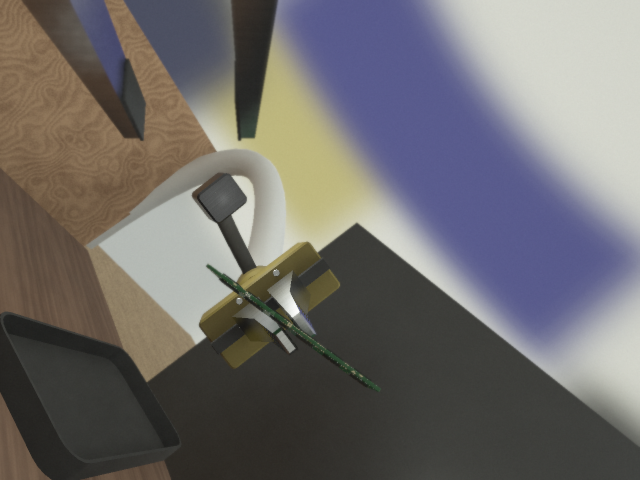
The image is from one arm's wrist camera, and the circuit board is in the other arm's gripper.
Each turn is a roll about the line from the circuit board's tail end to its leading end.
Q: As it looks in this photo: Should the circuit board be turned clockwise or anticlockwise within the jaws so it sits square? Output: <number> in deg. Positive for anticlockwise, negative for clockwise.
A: -17
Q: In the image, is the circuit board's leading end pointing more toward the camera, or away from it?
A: Toward
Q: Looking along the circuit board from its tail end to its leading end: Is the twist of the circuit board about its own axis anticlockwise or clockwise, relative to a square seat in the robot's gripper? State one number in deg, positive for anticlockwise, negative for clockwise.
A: -17
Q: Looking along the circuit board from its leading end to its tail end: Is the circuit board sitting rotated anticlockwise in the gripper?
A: Yes
